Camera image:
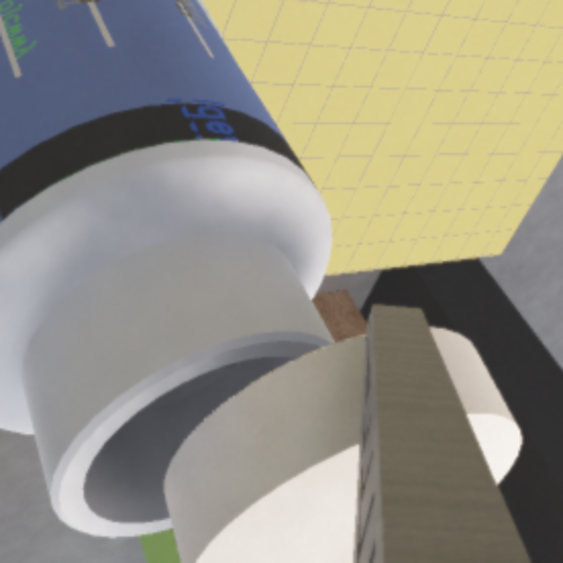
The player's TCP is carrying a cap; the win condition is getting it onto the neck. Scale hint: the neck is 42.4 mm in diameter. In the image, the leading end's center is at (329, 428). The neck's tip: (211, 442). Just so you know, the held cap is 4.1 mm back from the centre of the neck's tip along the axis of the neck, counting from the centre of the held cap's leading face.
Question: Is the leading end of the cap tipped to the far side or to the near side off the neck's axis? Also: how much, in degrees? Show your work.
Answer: If it were straight, the cap would be seen about 66° from end-on
It's seen about 67° from end-on
Its back end leans 67 - 66 = 1° to the far side, so its leading end points to the near side
Answer: 1 degree to the near side

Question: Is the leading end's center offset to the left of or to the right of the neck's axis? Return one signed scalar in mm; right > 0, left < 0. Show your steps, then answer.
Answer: Leading end at (329, 428), neck at (211, 442)
Gap along the axis ≈ 4.1 mm
Pushed straight on, it lands at (317, 404)
Its miss has a component of 112.2 px right
Scale that way ≈ 7.31 px/mm
Offset = 112.2 / 7.31 = 15.3 mm
Answer: 15.3

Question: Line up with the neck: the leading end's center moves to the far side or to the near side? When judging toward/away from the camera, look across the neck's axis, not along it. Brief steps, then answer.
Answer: Leading end at (329, 428), neck at (211, 442)
Gap along the axis ≈ 4.1 mm
Pushed straight on, it lands at (317, 404)
Its miss has a component of 19.0 px to the far side
Scale that way ≈ 3.28 px/mm
Offset = 19.0 / 3.28 = 5.8 mm
Answer: near side
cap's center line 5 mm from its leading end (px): (342, 461)
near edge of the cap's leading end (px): (304, 354)
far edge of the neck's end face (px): (243, 496)
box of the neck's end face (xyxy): [60, 341, 342, 537]
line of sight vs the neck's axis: 63 degrees
